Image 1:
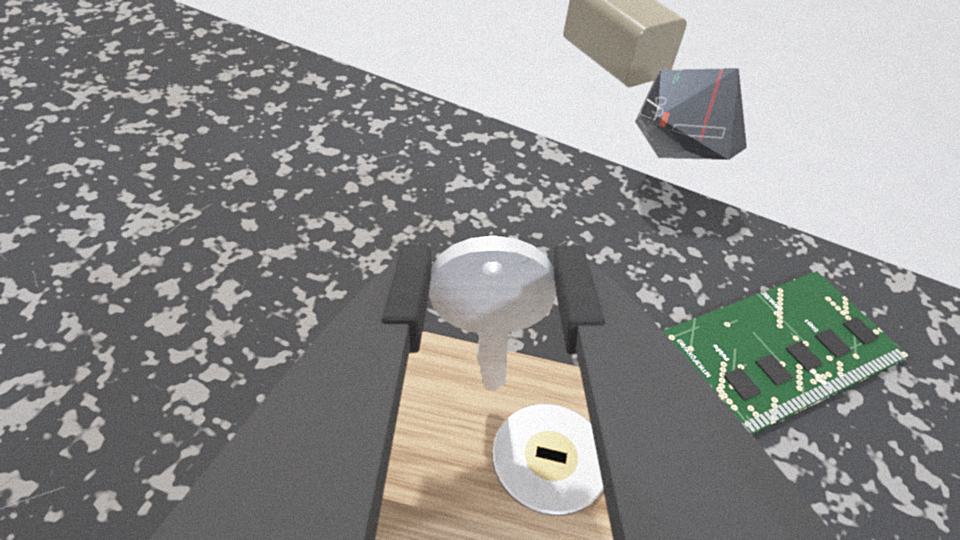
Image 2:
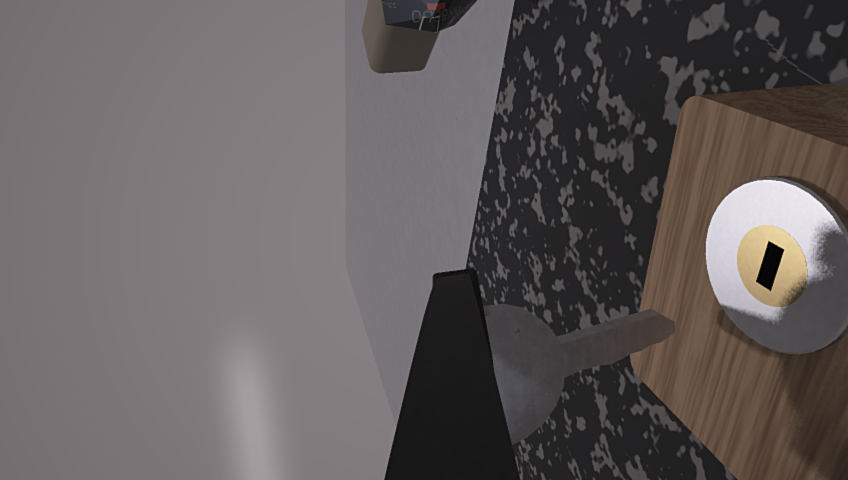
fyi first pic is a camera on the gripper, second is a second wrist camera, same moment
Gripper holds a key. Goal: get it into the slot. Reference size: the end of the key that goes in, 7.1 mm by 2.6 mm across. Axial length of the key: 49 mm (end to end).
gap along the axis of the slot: 0.0059 m
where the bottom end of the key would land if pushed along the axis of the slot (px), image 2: [696, 318]
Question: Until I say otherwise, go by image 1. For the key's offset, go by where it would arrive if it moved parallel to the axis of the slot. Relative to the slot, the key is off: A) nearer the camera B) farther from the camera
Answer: B
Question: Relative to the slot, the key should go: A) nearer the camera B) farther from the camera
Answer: A
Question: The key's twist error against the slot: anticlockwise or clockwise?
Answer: The twist error is anticlockwise.
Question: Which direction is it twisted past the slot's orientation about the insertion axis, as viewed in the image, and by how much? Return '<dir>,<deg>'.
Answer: counterclockwise,11
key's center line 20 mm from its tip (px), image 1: [491, 335]
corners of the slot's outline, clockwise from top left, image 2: [768, 240], [784, 249], [771, 291], [756, 281]
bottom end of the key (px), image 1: [491, 385]
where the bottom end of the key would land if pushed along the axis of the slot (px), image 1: [488, 398]
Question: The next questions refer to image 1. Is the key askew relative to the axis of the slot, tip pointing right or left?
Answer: right
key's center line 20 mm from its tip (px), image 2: [574, 353]
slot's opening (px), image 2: [769, 266]
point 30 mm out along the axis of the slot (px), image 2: [605, 298]
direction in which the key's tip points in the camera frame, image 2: [0.94, -0.23, 0.24]
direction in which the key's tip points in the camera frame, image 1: [0.00, 0.69, 0.72]
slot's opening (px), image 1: [551, 455]
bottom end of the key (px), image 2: [670, 324]
